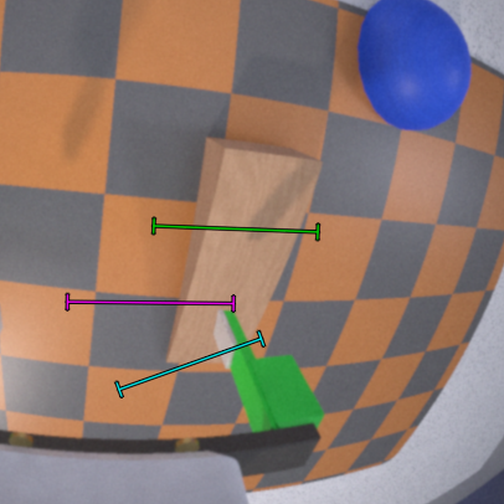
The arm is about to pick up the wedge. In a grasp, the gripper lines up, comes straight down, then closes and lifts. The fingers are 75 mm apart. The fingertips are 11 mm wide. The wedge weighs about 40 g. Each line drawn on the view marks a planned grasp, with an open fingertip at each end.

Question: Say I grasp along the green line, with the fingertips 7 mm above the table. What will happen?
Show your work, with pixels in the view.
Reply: Open fingertips: (153, 225) and (317, 231)
Way in: clear.
The fingers overlap it by 14 mm from their tips.
Width at the pads: 38 mm
Once gripped, the pads press on it head-on.
Weight: about 40 g
Center of mass: (240, 243), 6 mm horizontally from the middle of where it's gripped
The pads can hold that.
Answer: It's held firmly, and lifts cleanly.
